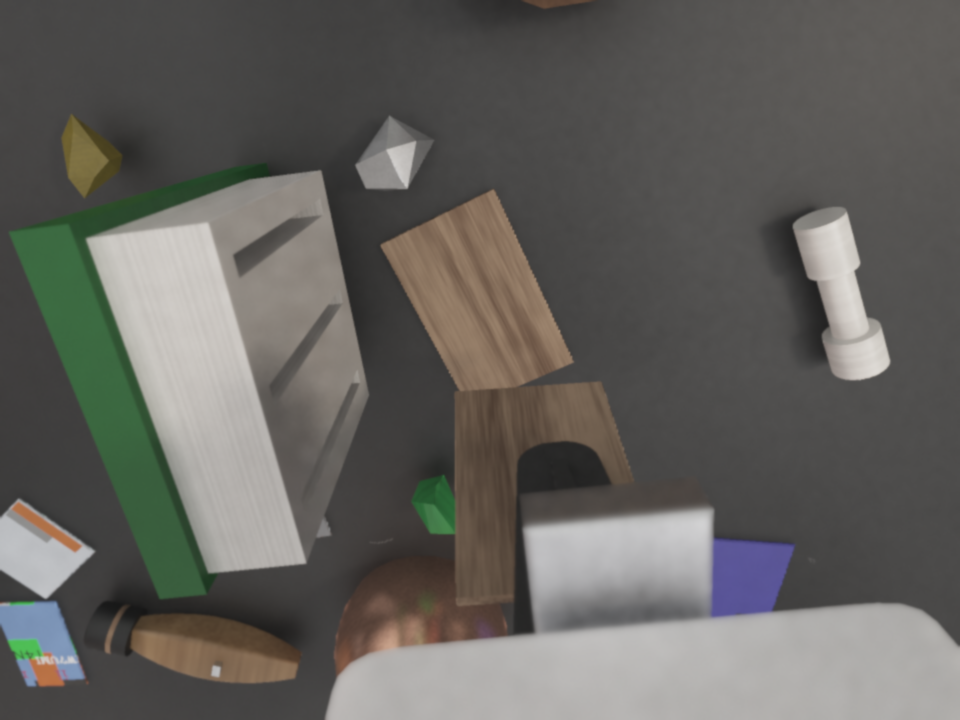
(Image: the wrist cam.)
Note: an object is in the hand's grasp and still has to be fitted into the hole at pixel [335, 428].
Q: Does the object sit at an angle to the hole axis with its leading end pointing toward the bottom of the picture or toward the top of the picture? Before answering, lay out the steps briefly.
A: Leading end at (455, 479)
30 mm back along its center line: (589, 470)
If it were straight, that would be at (589, 465)
The difference has a component of 5.5 px toward the bottom of the picture
At about 4.57 px/mm, that's 5.5 / 4.57 = 1.2 mm
Its tail end leans asin(1.2 / 30) = 2° that way, so its leading end points toward the top of the picture
=> Up

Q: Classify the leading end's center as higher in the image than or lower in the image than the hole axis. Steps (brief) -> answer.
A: Leading end at (455, 479), hole at (335, 428)
Gap along the axis ≈ 29.7 mm
Pushed straight in, it lands at (325, 493)
Its miss has a component of 63.3 px toward the bottom of the picture
Scale that way ≈ 4.26 px/mm
Offset = 63.3 / 4.26 = 14.9 mm
=> Lower

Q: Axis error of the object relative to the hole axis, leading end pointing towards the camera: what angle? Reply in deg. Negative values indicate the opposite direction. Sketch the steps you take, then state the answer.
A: Leading end at (455, 479)
30 mm back along its center line: (589, 470)
If it were straight, that would be at (589, 465)
The difference has a component of 0.8 px further from the camera
At about 0.54 px/mm, that's 0.8 / 0.54 = 1.5 mm
Its tail end leans asin(1.5 / 30) = 3° that way, so its leading end points nearer to the camera
=> 3

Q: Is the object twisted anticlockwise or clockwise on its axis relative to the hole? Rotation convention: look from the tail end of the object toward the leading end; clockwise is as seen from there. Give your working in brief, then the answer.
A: Across its leading end, its midline runs from (455, 395) to (456, 600)
Matched to the hole, that would run from (456, 415) to (453, 575)
So it's rolled about 12° anticlockwise
=> Anticlockwise

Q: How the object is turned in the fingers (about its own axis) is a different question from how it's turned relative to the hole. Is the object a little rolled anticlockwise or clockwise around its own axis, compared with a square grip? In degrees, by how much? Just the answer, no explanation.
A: 12° anticlockwise

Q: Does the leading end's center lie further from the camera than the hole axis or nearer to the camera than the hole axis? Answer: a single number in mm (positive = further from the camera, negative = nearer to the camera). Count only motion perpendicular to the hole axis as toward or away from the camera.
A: -12.3

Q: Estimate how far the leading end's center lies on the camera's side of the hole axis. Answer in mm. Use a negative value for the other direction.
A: 12.3
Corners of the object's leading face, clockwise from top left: (454, 391), (455, 399), (456, 604), (455, 596)
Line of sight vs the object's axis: 87°
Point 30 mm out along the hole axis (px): (455, 415)
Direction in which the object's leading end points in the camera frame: [-1.00, 0.07, 0.00]
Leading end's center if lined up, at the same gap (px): (454, 415)
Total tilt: 4°
